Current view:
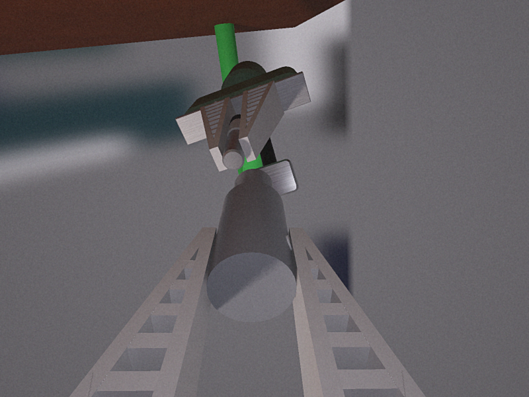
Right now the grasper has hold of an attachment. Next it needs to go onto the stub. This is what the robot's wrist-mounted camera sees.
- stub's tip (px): (233, 160)
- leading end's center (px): (253, 186)
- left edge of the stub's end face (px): (223, 159)
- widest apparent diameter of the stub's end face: 19 px
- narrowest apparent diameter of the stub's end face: 17 px
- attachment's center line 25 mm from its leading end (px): (253, 213)
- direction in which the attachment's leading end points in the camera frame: [-0.02, -0.44, 0.90]
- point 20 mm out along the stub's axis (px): (229, 178)
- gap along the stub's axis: 11.5 mm
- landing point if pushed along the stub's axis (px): (253, 176)
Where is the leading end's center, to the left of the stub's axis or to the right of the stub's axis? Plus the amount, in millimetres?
10.4 mm right
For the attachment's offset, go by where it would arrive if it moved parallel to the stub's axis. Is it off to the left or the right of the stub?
right
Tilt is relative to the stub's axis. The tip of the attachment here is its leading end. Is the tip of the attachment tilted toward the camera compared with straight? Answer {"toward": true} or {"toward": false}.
{"toward": false}
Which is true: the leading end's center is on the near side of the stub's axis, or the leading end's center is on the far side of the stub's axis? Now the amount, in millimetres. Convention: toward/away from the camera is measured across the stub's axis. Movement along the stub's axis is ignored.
6.8 mm to the far side
